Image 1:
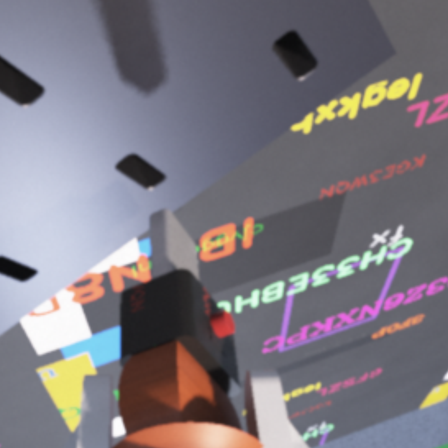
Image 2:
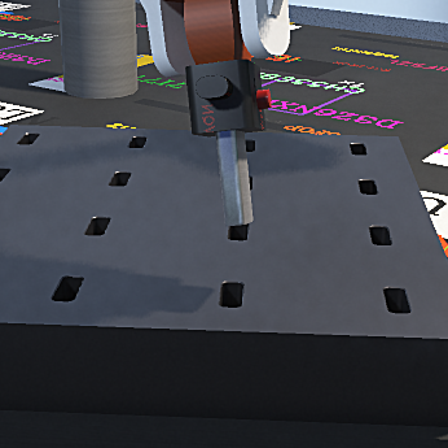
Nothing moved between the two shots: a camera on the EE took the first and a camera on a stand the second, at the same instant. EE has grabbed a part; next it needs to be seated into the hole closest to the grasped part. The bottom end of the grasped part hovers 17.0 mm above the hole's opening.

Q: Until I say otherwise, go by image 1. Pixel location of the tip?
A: [172, 231]
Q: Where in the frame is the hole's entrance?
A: [141, 172]
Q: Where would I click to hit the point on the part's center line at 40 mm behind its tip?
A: [183, 408]
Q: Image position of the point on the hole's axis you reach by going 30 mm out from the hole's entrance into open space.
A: [191, 290]
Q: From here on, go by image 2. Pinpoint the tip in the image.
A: [239, 223]
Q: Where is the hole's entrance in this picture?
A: [231, 293]
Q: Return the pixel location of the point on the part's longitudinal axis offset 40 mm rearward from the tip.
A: [220, 39]
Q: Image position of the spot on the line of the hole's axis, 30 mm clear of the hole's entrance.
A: [233, 168]
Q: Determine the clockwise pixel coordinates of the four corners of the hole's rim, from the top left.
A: [222, 281], [243, 281], [241, 307], [218, 306]
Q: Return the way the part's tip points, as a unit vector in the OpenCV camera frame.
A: [0.10, 0.99, 0.14]
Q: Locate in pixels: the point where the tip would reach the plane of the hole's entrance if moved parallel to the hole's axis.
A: [238, 292]
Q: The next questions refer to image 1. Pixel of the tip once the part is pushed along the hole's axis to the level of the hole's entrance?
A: [145, 166]
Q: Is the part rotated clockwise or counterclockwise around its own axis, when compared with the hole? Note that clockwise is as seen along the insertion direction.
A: clockwise
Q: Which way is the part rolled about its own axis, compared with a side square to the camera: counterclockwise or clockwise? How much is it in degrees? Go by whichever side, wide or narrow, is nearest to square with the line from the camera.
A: counterclockwise, 25.9 degrees
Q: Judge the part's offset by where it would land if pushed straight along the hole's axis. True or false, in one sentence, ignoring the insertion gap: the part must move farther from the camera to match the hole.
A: True, it must move farther from the camera.
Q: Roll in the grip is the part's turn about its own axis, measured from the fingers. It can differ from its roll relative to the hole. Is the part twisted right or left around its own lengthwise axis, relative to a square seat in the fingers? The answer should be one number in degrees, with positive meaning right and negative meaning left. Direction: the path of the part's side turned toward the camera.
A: -29.0
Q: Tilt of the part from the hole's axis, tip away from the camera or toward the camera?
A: away
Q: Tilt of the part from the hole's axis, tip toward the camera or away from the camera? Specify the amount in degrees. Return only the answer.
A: away, 15.0 degrees
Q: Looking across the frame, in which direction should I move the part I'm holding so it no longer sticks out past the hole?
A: To the left.
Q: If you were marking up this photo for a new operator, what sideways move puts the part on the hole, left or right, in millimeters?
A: Left, 1.1 mm
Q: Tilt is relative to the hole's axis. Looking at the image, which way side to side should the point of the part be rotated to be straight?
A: Left
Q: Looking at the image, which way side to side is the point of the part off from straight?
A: Right
